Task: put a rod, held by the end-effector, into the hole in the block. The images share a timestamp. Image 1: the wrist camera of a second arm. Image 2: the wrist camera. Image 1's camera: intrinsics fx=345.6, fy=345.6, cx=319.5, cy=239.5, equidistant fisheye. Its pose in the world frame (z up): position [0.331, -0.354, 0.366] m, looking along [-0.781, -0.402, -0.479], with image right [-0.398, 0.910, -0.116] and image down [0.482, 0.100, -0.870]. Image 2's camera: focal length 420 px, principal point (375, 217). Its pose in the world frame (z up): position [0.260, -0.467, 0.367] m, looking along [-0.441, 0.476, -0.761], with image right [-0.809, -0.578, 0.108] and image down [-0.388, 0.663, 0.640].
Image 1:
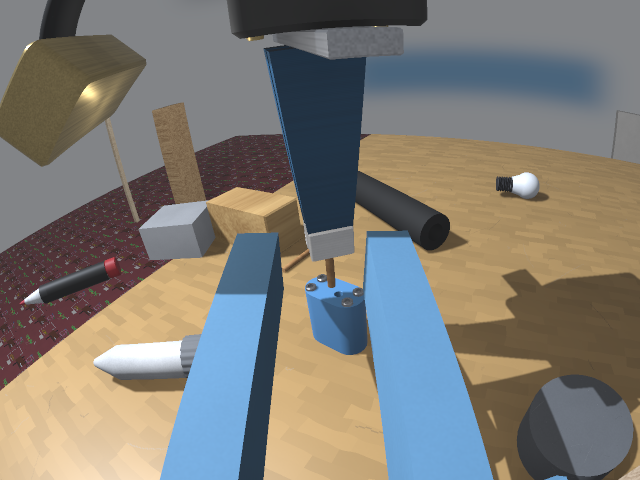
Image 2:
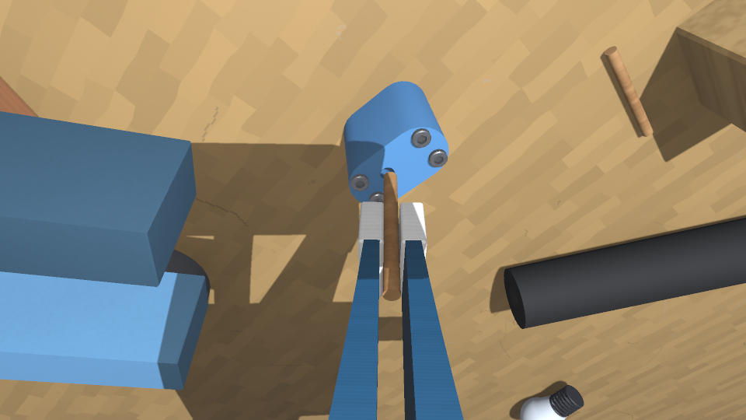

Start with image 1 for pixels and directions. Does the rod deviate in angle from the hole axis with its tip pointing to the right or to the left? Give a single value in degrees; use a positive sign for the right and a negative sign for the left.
-1.5
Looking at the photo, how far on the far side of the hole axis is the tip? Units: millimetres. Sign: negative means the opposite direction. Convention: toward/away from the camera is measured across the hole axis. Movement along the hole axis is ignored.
-0.5
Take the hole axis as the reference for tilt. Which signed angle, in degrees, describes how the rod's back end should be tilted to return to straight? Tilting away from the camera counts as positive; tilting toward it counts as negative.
+7.3°
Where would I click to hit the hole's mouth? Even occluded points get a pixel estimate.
(338, 293)
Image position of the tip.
(331, 285)
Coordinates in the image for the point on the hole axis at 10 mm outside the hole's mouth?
(336, 278)
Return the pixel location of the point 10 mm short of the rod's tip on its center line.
(330, 270)
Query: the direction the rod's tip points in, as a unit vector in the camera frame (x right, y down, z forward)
[0.09, 0.81, 0.59]
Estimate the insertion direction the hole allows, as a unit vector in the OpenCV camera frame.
[0.12, 0.87, 0.48]
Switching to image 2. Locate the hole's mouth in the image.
(387, 173)
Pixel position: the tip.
(390, 177)
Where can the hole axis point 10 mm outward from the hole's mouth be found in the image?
(391, 192)
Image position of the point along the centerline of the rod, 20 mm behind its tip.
(390, 219)
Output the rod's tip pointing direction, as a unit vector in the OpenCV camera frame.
[0.02, -0.65, 0.76]
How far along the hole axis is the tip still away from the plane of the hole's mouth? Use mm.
6.4 mm
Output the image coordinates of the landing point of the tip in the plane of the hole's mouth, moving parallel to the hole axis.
(387, 165)
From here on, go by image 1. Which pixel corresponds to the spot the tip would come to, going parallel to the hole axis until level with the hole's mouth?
(332, 295)
